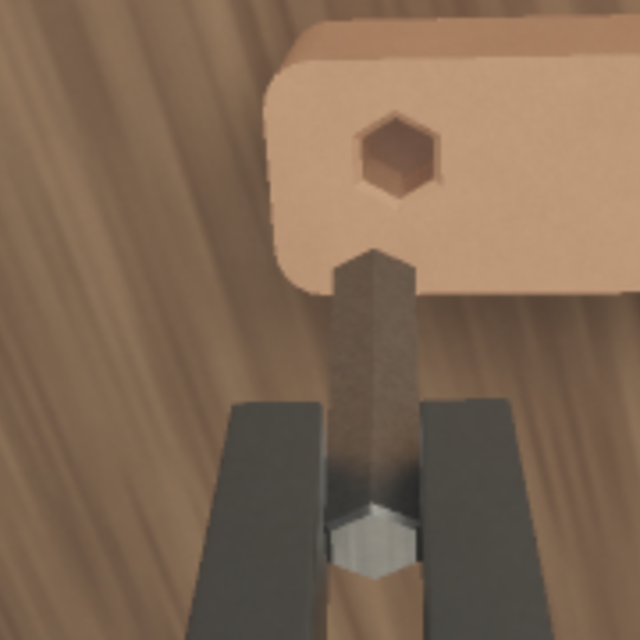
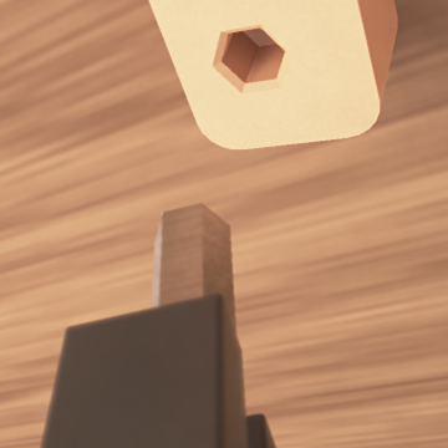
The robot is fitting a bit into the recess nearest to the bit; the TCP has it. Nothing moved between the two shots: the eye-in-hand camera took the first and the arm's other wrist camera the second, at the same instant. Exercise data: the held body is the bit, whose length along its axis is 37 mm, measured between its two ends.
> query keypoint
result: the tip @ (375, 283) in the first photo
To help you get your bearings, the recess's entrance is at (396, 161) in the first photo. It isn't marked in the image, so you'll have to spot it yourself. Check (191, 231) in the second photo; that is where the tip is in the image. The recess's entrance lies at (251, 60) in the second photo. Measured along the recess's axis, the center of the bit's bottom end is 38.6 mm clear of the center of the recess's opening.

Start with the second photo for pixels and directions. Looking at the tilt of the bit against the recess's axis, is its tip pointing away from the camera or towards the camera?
Away
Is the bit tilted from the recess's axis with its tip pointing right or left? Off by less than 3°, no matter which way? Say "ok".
Left
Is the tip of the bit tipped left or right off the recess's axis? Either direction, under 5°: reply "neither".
Left
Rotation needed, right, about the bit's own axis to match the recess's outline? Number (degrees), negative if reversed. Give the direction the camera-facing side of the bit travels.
-2
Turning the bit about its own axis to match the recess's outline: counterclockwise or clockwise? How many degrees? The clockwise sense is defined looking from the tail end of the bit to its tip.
2° counterclockwise
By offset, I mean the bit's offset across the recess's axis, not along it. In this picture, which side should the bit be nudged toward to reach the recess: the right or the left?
It should be nudged toward the left.
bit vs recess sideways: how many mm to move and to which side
0.9 mm, left
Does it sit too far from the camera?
No.
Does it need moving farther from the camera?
Yes.
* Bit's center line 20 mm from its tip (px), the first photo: (374, 415)
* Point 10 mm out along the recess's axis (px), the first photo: (390, 185)
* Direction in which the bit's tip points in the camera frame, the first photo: [-0.02, -0.73, 0.68]
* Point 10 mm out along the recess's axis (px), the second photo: (235, 99)
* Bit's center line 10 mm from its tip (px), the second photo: (191, 283)
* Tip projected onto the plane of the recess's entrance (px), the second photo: (259, 55)
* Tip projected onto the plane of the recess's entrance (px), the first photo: (401, 172)
